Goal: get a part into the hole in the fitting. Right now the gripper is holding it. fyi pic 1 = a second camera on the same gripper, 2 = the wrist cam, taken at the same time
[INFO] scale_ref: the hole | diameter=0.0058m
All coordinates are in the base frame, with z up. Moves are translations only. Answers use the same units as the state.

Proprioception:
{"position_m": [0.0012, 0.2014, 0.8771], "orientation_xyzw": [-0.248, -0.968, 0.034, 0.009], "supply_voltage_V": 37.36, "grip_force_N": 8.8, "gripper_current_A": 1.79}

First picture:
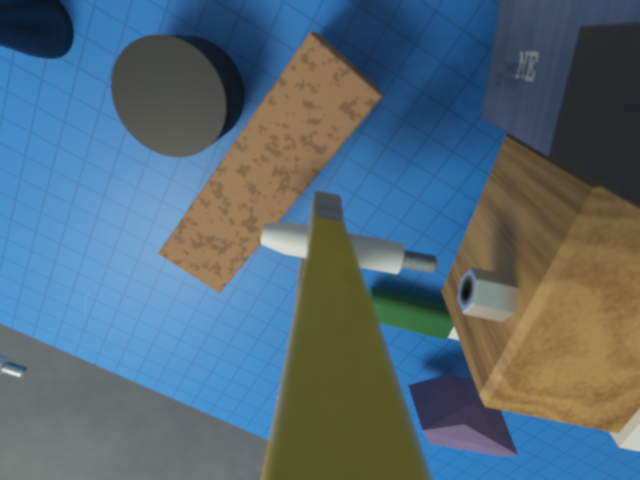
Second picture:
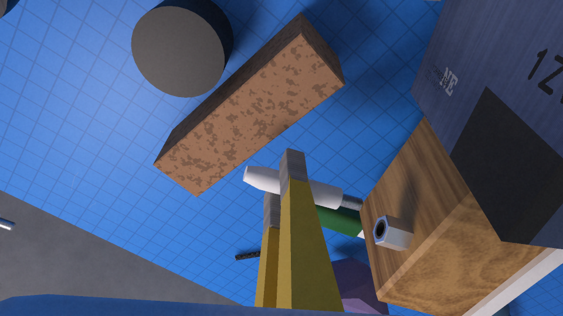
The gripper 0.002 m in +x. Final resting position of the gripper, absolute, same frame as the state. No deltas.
[0.0032, 0.2014, 0.8771]
